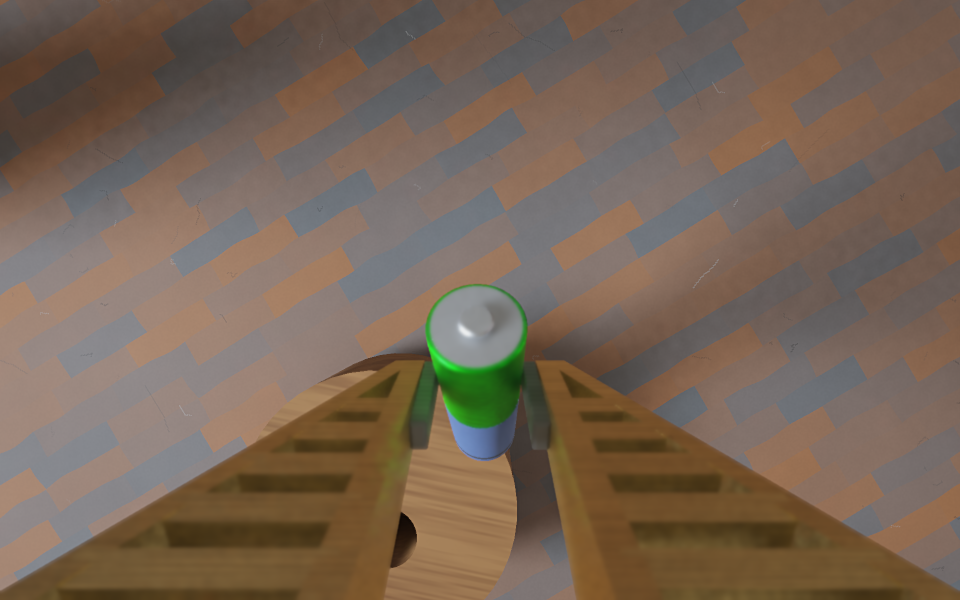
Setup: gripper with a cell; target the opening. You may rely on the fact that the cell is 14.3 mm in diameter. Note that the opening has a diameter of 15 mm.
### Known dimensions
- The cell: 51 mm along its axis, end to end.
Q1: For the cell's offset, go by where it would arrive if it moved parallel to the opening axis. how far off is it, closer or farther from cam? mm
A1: closer, 33.3 mm
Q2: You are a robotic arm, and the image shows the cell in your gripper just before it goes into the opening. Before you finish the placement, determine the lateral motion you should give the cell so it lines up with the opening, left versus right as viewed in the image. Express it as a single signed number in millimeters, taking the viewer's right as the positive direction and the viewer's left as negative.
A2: -16.0 mm
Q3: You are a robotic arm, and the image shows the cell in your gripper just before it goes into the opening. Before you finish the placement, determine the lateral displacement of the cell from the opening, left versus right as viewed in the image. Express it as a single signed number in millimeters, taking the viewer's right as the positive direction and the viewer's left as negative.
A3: +16.0 mm
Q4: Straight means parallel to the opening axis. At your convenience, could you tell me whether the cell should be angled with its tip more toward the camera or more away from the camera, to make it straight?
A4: Toward
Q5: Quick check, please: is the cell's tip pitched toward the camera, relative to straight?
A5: No
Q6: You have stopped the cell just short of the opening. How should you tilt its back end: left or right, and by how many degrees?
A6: Right, 9.3°
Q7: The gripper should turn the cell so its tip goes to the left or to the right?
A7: So the tip goes to the left.
